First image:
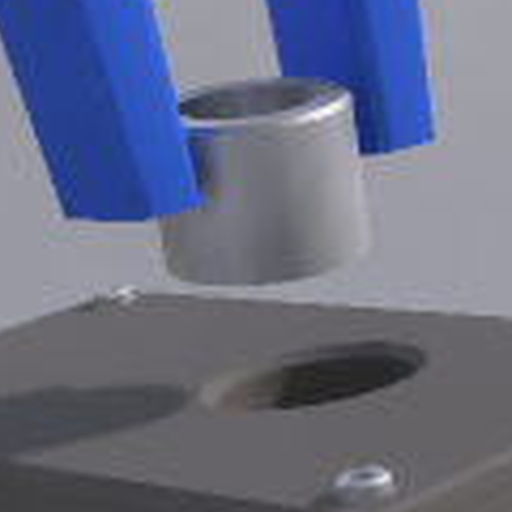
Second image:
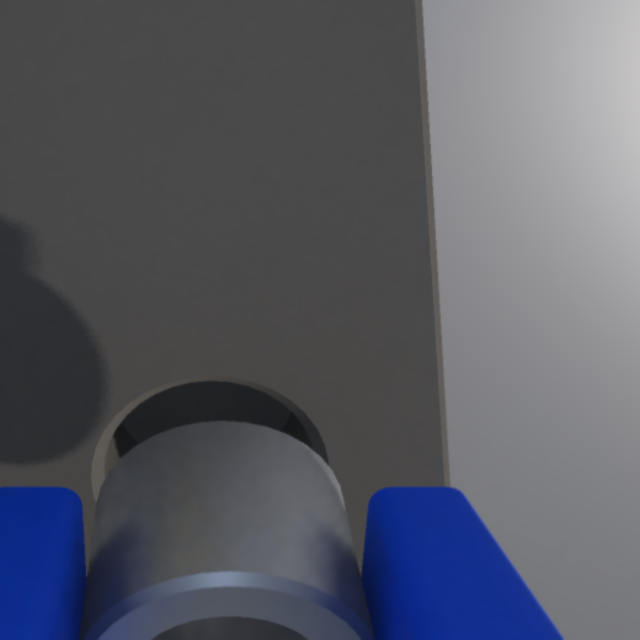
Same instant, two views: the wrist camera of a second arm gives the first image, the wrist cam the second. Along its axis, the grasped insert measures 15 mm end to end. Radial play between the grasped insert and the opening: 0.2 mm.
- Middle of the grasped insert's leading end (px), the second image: (219, 518)
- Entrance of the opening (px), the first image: (314, 375)
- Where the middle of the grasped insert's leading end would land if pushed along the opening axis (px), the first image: (290, 368)
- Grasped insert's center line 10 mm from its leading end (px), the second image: (224, 618)
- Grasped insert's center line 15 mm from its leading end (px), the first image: (245, 104)
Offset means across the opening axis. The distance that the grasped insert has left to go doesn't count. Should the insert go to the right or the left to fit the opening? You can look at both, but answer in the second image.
It should go to the left.
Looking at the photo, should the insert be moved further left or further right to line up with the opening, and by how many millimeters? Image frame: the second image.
Further left, 0.6 mm
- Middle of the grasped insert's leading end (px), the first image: (268, 254)
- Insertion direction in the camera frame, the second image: [-0.01, -0.43, 0.90]
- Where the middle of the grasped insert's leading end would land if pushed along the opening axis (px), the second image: (213, 436)
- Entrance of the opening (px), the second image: (210, 479)
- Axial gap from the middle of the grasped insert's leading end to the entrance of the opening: 12.0 mm
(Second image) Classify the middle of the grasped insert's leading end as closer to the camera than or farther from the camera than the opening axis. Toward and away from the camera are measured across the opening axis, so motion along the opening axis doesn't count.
Closer
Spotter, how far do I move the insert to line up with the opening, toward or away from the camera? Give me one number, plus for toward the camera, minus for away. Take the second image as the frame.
-5.0 mm
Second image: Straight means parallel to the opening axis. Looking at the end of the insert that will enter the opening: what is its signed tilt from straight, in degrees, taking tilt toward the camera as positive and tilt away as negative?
6°
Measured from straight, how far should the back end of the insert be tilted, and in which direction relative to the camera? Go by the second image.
6°, toward the camera
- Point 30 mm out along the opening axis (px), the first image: (257, 72)
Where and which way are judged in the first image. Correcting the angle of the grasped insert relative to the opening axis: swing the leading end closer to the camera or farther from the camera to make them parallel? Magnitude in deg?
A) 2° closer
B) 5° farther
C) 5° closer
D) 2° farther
C
